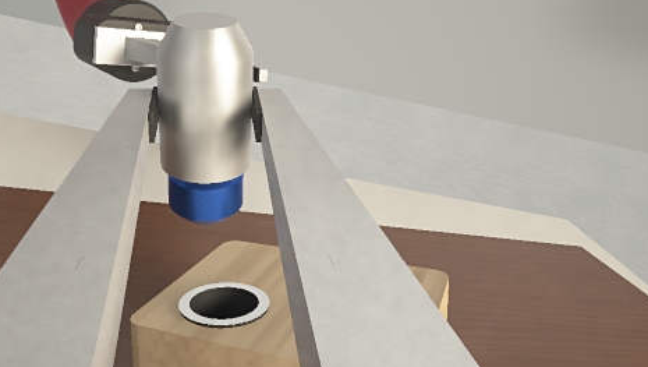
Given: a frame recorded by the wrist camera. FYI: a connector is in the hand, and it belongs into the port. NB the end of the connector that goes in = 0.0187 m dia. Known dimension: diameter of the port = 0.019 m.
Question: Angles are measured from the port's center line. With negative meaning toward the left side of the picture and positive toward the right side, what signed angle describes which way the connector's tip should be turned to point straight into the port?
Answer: +2°
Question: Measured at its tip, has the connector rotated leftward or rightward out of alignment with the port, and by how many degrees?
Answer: Leftward, 2°
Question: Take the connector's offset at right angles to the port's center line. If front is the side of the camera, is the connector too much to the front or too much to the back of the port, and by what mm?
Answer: Too much to the front, 6.0 mm.
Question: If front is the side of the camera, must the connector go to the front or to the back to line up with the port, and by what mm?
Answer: To the back, 6.0 mm.
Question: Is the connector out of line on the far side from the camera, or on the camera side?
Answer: On the camera side, 6.0 mm.
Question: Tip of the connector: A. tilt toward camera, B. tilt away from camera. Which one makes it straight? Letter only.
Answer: A
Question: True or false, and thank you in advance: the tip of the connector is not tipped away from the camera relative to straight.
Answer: False
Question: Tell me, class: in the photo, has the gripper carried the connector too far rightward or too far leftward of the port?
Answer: It has carried it too far leftward.
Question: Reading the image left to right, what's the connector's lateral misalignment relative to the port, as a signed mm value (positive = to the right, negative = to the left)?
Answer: -3.9 mm
